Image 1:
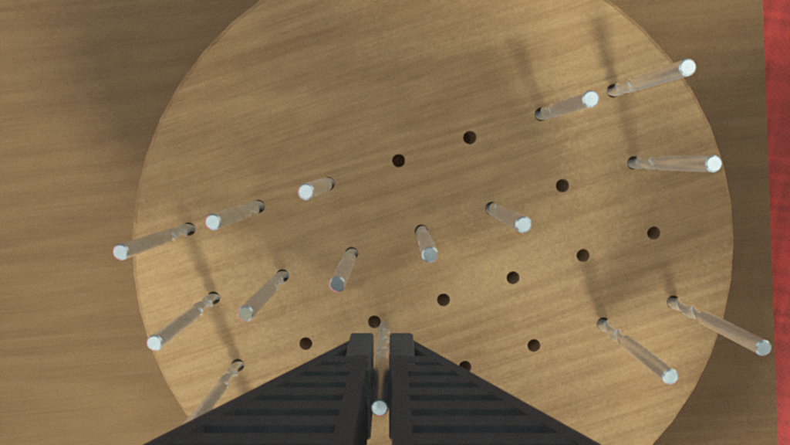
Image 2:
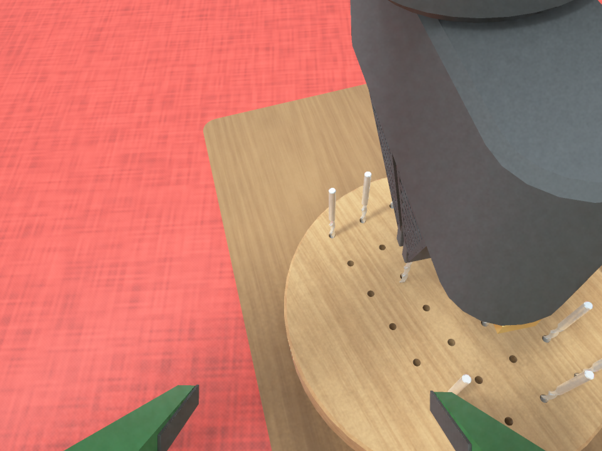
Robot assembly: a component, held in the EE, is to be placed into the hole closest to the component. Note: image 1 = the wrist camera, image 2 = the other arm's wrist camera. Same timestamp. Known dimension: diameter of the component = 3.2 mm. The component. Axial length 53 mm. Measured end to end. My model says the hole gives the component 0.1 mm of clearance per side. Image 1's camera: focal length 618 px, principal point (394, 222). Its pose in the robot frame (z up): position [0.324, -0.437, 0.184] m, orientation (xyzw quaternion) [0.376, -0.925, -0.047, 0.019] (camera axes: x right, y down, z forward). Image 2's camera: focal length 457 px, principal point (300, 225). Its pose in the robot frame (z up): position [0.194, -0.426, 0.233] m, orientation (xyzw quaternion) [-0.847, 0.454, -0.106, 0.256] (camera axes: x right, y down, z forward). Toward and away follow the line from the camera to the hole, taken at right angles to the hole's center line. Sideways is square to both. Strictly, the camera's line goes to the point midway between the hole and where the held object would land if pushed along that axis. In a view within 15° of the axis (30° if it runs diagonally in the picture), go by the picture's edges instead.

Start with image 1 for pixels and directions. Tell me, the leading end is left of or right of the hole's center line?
Right
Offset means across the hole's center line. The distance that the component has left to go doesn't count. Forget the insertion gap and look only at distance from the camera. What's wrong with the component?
Too far from the camera.
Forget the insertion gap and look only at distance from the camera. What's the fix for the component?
Move it toward the camera.
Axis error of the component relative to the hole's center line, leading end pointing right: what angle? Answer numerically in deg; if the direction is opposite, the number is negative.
0
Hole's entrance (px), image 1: (374, 321)
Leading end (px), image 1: (384, 326)
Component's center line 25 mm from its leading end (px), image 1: (382, 356)
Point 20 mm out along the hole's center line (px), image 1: (371, 344)
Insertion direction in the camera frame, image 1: [0.00, -0.10, 0.99]
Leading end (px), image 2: (402, 281)
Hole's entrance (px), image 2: (403, 276)
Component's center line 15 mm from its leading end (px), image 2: (406, 267)
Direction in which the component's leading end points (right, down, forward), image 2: [0.05, 0.53, 0.85]
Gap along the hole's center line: 0 mm
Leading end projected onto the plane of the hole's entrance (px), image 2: (402, 281)
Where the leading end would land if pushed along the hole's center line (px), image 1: (384, 326)
